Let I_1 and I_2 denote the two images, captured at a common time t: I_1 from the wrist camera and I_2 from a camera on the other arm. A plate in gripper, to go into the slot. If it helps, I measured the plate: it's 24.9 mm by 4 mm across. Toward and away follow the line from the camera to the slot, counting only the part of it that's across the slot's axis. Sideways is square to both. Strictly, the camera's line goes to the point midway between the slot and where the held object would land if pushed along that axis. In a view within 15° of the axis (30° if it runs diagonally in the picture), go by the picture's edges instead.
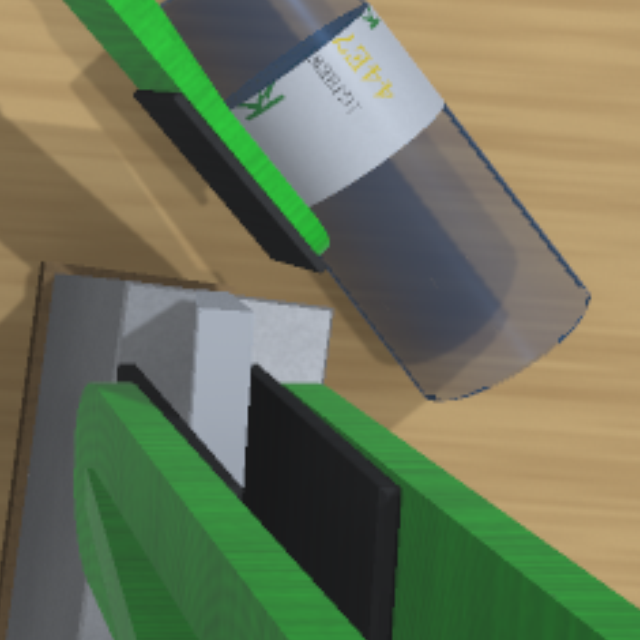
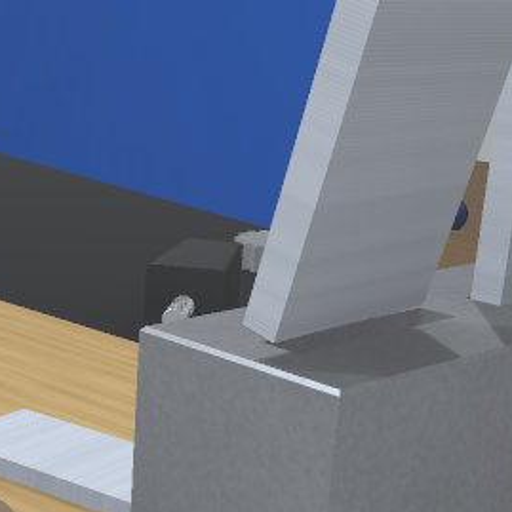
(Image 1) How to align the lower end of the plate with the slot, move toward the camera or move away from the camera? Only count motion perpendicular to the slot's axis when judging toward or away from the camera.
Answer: away

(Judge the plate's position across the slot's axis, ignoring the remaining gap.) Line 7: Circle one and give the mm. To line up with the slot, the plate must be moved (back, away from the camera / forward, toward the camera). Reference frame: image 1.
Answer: Back, away from the camera, 3.2 mm

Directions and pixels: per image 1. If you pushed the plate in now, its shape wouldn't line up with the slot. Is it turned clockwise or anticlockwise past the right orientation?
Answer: It's turned anticlockwise past it.

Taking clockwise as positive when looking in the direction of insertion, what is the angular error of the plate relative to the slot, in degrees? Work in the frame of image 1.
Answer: -4°

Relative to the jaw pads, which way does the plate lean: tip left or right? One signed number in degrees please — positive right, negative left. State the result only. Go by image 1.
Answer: 14

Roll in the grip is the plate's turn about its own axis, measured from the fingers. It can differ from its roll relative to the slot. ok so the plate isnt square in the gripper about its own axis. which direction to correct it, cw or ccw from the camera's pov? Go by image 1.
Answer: ccw

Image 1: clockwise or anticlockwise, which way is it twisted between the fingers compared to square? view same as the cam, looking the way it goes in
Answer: clockwise

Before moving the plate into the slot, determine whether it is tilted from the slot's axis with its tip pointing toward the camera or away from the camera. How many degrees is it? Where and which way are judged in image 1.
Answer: away, 13°

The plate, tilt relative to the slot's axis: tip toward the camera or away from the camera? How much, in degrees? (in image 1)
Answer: away, 13°

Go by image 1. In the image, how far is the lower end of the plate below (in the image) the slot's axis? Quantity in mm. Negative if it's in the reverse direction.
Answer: -6.0

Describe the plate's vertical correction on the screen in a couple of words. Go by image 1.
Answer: Move it down
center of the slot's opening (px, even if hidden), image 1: [206, 442]
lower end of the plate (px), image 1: [205, 390]
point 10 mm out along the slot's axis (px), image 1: [227, 451]
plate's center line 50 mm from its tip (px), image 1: [208, 425]
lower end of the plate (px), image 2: [337, 315]
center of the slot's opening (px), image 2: [363, 329]
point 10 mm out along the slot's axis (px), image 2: [373, 233]
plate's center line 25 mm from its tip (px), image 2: [419, 67]
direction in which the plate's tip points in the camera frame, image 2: [-0.19, 0.84, 0.51]
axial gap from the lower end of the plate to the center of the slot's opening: 2.8 mm
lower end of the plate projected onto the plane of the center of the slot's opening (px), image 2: [334, 342]
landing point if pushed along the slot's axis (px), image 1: [200, 388]
